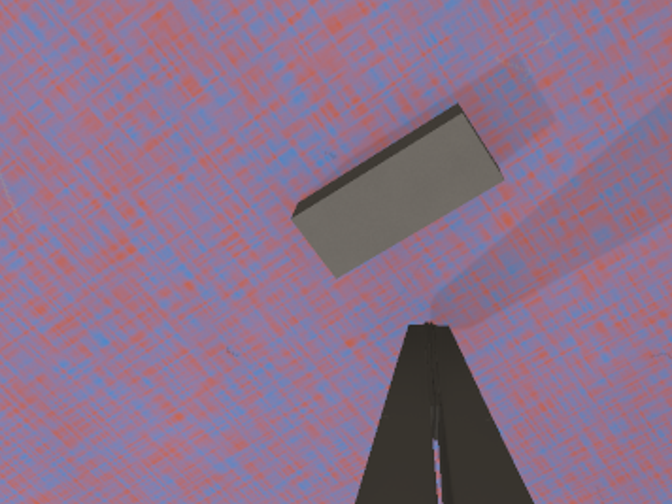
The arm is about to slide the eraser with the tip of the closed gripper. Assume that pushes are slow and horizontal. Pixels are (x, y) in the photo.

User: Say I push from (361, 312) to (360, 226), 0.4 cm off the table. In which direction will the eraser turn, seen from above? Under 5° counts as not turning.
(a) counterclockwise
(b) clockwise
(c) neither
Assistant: b

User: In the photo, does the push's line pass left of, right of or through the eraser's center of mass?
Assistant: Left of it

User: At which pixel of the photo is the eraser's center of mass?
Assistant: (396, 192)

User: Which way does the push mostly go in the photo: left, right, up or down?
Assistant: up
